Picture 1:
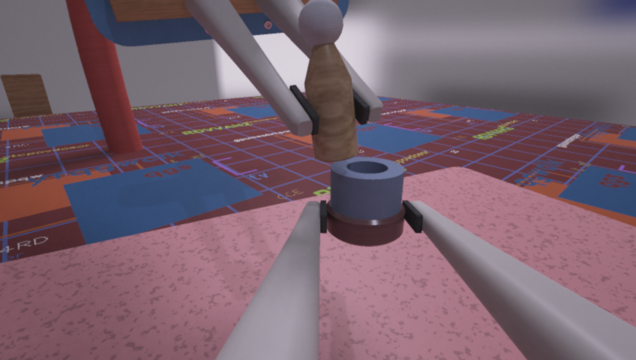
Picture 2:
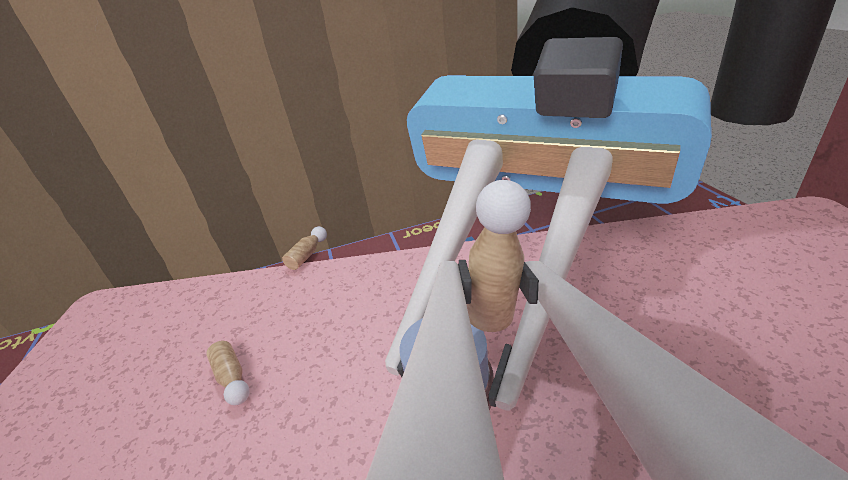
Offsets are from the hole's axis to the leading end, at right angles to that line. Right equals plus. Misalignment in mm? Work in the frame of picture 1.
-10 mm
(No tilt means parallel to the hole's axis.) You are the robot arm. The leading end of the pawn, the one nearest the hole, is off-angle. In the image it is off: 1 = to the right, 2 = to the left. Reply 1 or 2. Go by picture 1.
1
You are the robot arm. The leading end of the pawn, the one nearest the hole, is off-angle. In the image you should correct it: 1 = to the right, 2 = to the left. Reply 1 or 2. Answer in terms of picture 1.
2
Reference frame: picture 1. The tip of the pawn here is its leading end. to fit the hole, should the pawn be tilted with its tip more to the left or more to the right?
left
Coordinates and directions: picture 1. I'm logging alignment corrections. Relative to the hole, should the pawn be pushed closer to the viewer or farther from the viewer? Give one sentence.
It should be pushed farther from the viewer.
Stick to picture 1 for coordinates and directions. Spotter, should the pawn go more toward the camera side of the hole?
No
